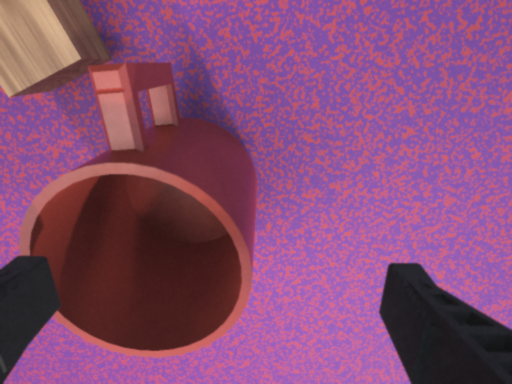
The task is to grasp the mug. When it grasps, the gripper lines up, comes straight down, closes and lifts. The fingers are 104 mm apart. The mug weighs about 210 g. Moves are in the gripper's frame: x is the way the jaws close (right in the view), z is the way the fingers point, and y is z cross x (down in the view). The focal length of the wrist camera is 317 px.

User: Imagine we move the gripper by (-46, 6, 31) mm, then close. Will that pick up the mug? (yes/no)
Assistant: no

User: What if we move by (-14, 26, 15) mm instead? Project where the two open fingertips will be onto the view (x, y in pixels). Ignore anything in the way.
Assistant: (58, 310) and (321, 316)

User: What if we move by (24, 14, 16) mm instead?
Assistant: (151, 286) and (427, 292)
